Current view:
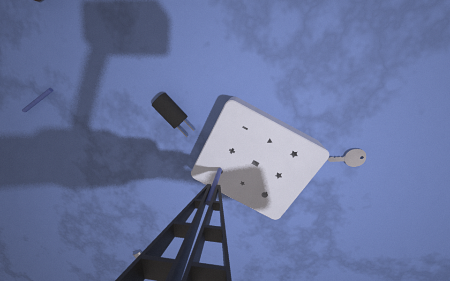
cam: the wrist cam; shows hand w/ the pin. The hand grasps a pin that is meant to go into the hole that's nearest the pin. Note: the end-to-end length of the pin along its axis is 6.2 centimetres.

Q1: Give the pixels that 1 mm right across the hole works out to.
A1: 0.8
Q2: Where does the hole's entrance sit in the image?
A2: (220, 171)
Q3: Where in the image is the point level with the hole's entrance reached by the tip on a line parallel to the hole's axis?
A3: (220, 168)
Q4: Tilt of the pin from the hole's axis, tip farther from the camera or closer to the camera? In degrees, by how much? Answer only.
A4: 0°
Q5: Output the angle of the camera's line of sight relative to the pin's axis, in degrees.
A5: 30
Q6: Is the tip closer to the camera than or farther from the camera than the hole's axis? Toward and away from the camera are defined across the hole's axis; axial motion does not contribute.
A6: closer
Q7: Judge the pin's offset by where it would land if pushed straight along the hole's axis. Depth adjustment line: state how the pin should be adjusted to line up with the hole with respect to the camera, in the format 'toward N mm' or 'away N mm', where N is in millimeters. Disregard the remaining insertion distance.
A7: away 4 mm
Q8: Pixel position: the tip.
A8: (219, 169)
